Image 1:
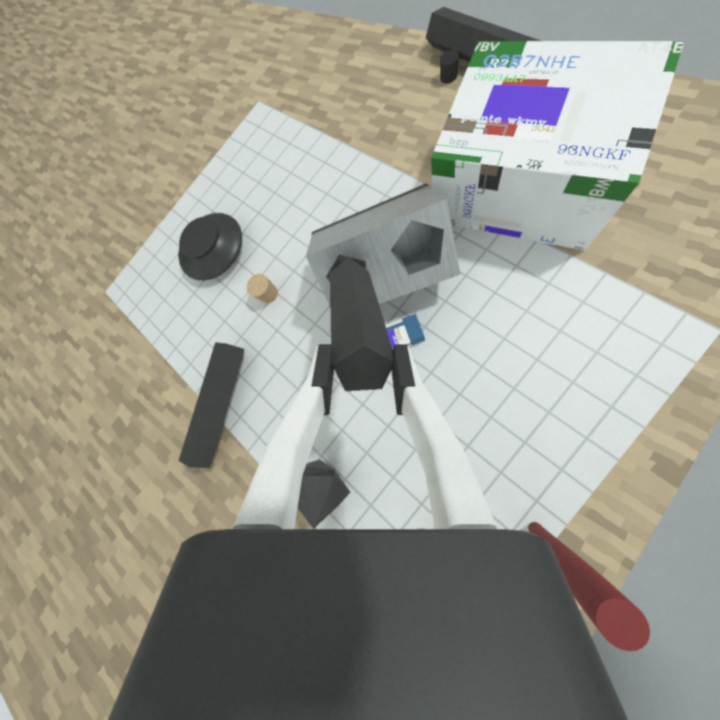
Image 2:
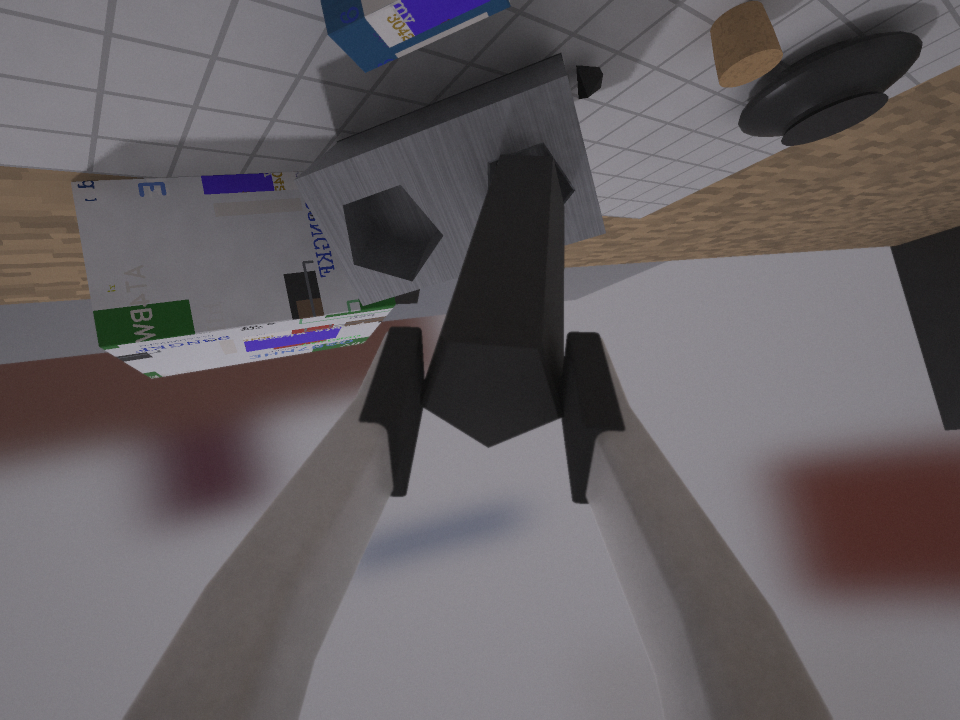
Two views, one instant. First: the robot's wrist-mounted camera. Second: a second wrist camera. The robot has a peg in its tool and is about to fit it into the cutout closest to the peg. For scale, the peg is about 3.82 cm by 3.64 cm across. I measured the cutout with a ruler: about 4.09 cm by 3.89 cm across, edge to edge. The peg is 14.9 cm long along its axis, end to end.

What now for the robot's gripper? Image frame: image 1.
Swing the peg's tail end 3° left, pivoting on its tip. Turn it 21° counterclockwise, as seen from its tail end. Shift the peg 1.1 mm left and 0.8 mm towards the camera. Then slide it straight in.
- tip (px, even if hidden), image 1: (349, 277)
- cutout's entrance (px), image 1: (348, 275)
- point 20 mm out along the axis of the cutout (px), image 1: (348, 284)
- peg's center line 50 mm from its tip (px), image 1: (352, 299)
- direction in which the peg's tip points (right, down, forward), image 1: [-0.09, -0.59, 0.80]
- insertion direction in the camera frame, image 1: [-0.04, -0.61, 0.79]
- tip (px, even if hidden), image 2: (524, 190)
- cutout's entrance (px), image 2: (527, 190)
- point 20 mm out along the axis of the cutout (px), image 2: (526, 205)
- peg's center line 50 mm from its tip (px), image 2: (517, 233)
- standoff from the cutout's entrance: 2.6 mm
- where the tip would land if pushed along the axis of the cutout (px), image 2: (524, 188)
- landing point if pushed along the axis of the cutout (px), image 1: (349, 276)
